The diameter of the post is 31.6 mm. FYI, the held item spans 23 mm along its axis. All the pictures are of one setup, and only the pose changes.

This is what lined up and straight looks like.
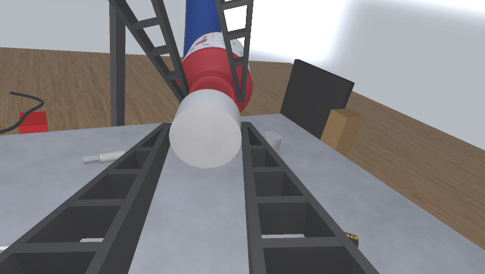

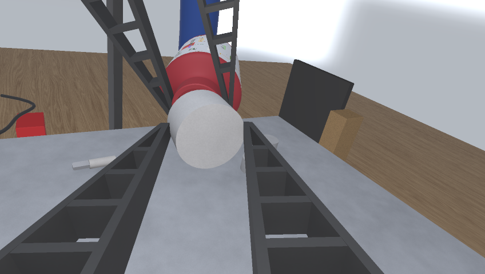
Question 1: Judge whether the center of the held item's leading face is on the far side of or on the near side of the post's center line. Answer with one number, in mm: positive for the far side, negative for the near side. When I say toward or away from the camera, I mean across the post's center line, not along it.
-1
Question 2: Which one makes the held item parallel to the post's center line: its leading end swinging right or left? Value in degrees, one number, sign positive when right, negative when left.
20
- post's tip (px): (197, 108)
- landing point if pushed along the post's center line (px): (202, 107)

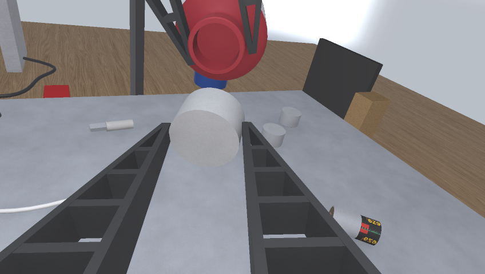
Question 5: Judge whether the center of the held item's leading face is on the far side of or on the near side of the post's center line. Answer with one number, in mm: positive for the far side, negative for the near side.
33
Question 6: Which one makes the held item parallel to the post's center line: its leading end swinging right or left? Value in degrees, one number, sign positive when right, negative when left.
-3
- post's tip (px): (216, 47)
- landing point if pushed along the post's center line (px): (216, 104)

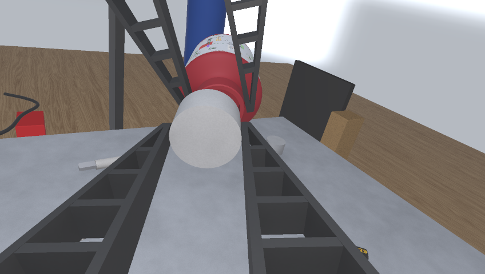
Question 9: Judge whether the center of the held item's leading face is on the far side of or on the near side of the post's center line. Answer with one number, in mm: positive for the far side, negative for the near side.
2
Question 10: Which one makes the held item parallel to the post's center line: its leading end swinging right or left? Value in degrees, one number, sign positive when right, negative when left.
0
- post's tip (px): (218, 109)
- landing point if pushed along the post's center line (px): (210, 111)

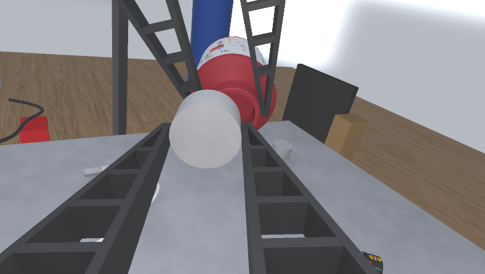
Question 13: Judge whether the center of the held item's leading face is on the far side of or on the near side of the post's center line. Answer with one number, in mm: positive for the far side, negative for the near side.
4
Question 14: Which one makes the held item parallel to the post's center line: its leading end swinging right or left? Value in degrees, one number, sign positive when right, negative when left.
0
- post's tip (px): (232, 114)
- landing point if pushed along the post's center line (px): (209, 117)

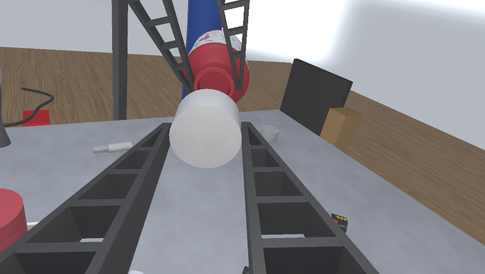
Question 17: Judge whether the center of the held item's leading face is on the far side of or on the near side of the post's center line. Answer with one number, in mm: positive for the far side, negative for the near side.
-3
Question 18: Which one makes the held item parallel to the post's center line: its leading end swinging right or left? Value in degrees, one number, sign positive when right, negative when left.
1
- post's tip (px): (214, 87)
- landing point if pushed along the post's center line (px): (214, 83)

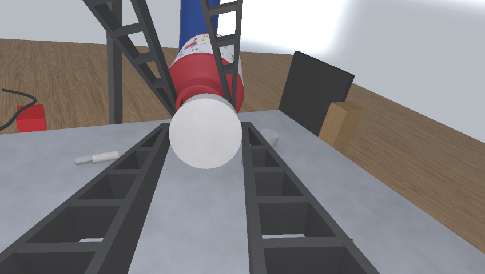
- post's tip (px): (200, 109)
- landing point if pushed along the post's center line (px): (209, 110)

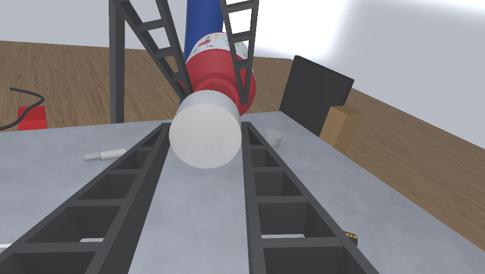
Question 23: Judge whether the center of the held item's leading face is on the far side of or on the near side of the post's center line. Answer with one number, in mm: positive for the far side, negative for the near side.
-1
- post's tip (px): (215, 101)
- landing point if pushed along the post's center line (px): (211, 100)
